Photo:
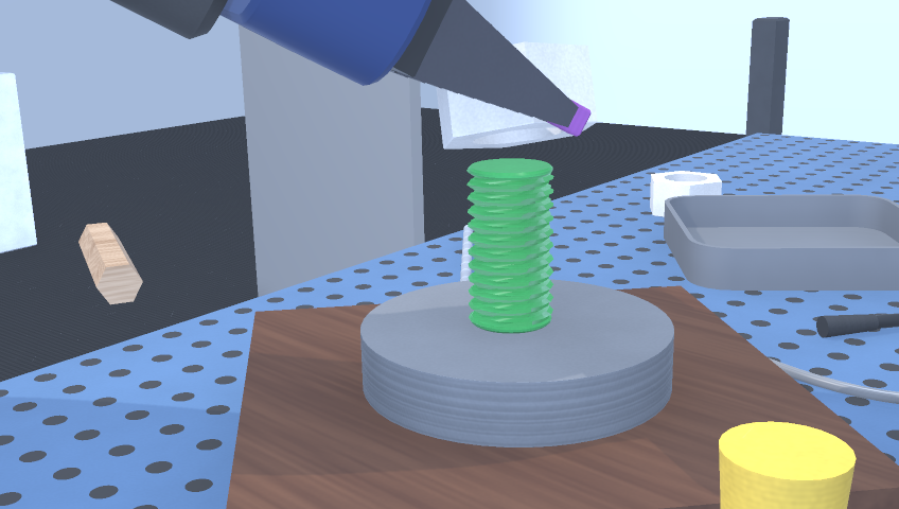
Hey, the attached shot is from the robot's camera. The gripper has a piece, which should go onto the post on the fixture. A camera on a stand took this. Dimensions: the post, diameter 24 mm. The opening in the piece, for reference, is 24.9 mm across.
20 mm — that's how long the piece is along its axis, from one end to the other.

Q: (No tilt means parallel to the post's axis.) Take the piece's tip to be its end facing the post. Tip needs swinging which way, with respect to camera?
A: Away from the camera.
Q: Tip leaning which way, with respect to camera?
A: Toward the camera.
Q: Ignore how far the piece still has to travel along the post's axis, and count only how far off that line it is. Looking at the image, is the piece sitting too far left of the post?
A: No
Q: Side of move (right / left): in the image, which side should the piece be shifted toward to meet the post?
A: Left
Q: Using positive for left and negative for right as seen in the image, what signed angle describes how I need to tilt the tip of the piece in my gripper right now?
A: 7°
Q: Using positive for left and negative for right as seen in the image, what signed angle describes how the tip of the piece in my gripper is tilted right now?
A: -7°
